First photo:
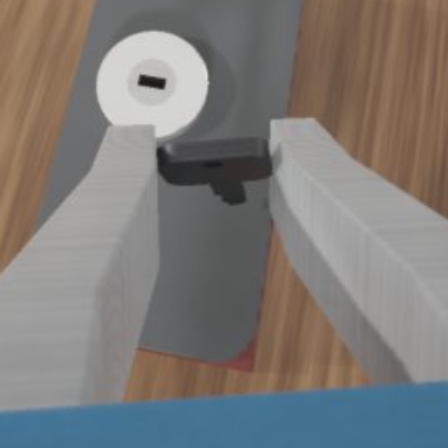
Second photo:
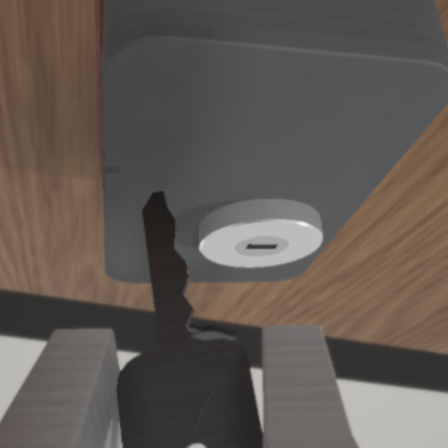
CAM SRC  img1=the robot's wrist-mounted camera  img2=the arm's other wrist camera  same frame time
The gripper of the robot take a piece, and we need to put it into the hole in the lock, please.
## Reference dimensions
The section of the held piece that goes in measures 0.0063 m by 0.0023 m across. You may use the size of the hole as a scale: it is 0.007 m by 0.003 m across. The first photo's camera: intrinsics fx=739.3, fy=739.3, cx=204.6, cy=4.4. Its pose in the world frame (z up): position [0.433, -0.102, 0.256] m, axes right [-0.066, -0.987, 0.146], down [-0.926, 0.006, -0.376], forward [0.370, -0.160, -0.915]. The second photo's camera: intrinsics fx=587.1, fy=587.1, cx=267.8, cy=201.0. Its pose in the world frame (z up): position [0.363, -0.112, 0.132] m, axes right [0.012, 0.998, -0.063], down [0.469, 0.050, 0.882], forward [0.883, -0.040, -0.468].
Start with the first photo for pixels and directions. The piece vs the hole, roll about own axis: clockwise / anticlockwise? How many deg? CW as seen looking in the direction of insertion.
Anticlockwise, 14°

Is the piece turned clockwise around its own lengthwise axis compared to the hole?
No

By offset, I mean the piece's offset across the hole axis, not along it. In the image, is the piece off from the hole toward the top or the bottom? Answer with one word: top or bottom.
bottom

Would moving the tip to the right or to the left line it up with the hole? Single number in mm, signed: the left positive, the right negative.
19.8

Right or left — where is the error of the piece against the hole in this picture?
Right

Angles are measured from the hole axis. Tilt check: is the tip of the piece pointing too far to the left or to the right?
right

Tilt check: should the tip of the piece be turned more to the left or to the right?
left
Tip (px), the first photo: (233, 200)
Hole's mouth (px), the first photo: (151, 82)
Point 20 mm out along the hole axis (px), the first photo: (145, 54)
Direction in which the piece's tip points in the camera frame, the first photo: [0.12, 0.42, 0.90]
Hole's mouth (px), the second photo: (261, 246)
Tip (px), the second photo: (158, 194)
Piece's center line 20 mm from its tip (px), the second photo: (174, 302)
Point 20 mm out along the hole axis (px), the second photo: (269, 334)
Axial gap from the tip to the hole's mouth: 0.3 mm
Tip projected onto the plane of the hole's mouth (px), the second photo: (158, 193)
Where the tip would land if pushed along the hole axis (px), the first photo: (233, 200)

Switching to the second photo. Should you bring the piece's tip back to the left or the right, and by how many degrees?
The right, 7°

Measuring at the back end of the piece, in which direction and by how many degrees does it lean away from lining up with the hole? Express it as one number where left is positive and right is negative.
-7°
